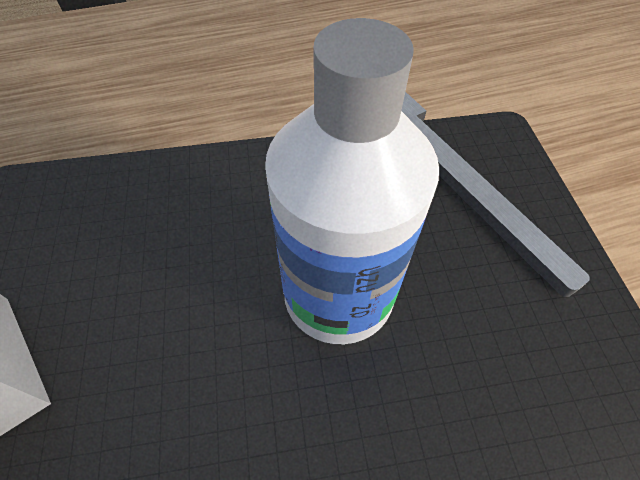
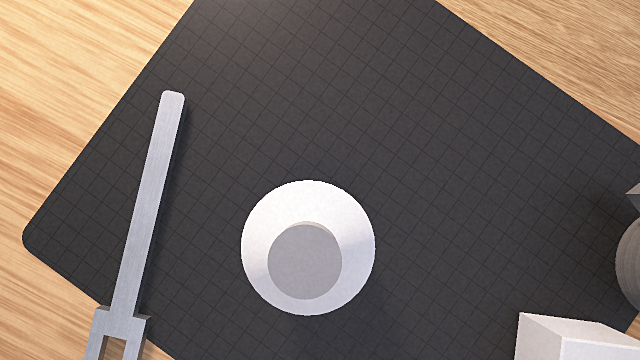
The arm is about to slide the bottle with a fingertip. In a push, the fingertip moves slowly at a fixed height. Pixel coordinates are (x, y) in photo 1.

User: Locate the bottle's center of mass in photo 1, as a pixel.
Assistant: [345, 229]

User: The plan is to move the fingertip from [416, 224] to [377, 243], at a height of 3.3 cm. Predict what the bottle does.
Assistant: It slides along, and stays upright.
